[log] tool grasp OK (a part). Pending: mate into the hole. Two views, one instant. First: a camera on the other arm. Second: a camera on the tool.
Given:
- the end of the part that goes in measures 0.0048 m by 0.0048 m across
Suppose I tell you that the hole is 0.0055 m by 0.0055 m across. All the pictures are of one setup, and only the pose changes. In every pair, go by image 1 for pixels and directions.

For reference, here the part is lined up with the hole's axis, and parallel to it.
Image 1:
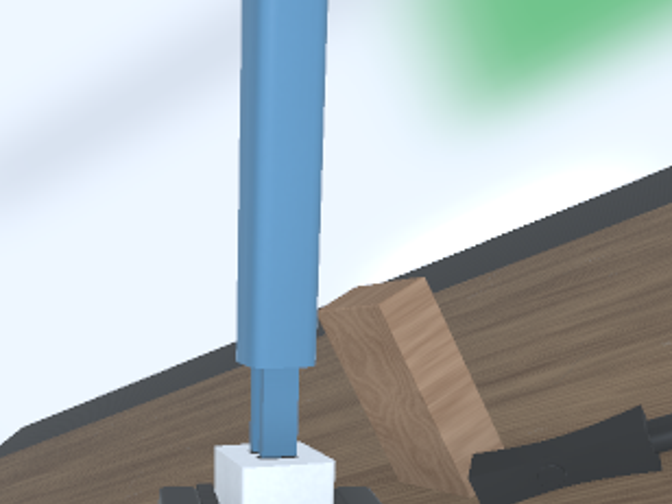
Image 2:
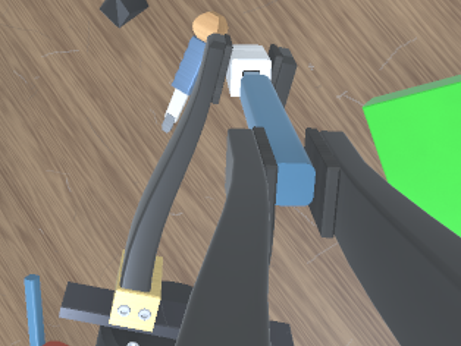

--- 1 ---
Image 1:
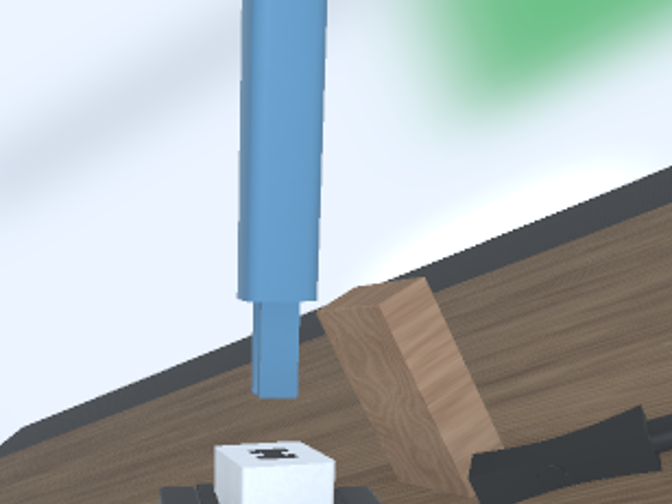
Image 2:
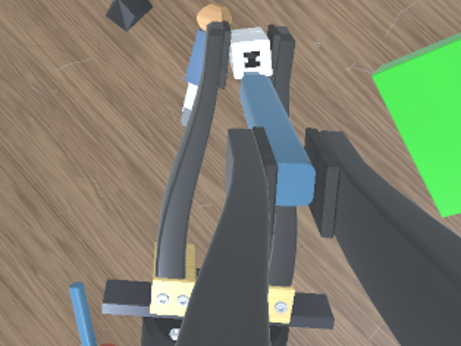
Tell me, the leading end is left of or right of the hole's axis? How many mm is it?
Left, 0.1 mm

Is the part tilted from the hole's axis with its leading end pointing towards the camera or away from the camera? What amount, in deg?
0.0°

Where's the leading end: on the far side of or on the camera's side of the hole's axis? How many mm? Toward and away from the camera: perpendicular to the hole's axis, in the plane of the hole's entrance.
Camera's side, 4.4 mm

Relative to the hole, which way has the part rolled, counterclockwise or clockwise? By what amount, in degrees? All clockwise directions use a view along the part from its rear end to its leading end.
Clockwise, 7.8°

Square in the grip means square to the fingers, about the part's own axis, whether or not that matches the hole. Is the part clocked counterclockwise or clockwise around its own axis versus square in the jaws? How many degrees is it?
0.0°
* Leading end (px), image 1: (273, 395)
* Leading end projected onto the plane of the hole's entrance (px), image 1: (272, 461)

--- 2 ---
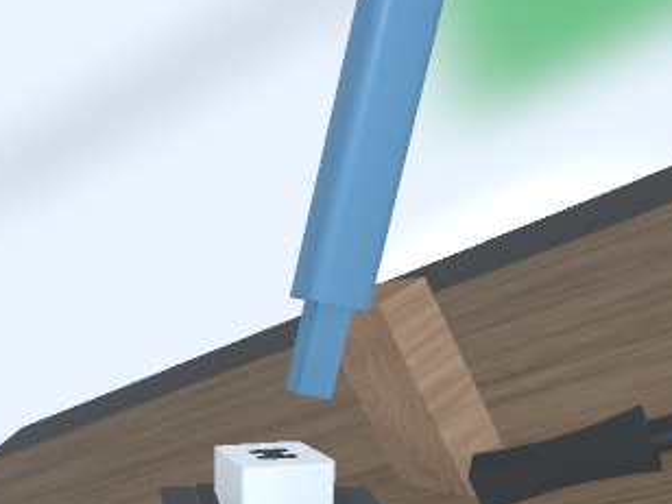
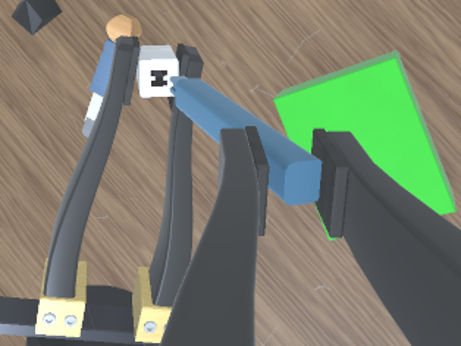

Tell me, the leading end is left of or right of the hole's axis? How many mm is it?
Right, 4.3 mm

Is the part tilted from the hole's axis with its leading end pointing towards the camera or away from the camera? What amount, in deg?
Towards, 5.0°

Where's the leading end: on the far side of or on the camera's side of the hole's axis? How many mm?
Far side, 2.1 mm

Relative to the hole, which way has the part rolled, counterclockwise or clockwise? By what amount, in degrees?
Clockwise, 1.5°

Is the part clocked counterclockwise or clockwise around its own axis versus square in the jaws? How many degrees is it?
Counterclockwise, 0.2°
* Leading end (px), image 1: (307, 394)
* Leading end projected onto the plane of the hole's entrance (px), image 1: (305, 451)

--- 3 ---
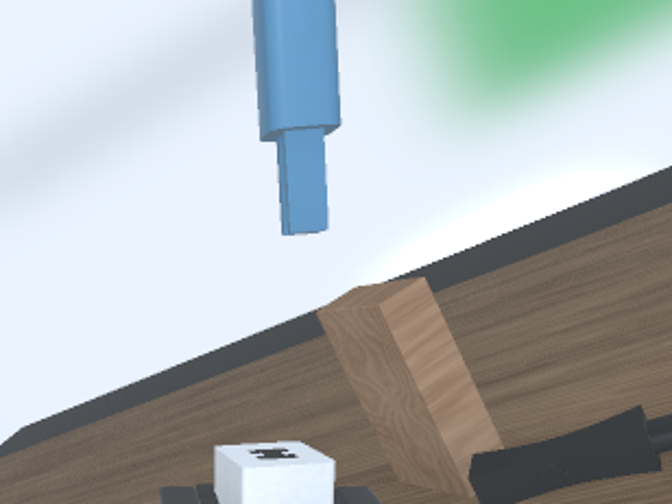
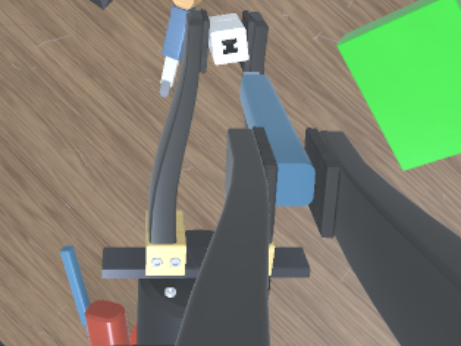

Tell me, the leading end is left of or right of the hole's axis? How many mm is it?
Right, 3.3 mm

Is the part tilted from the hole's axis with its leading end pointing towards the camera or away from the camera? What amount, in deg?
Towards, 3.5°

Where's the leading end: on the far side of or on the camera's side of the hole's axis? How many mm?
Camera's side, 1.4 mm

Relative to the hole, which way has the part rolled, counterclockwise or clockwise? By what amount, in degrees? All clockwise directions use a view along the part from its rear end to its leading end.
Clockwise, 9.2°

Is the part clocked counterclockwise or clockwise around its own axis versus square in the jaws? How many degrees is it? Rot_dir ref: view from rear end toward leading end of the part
Counterclockwise, 0.5°
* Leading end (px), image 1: (304, 233)
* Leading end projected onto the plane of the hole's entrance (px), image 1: (297, 457)
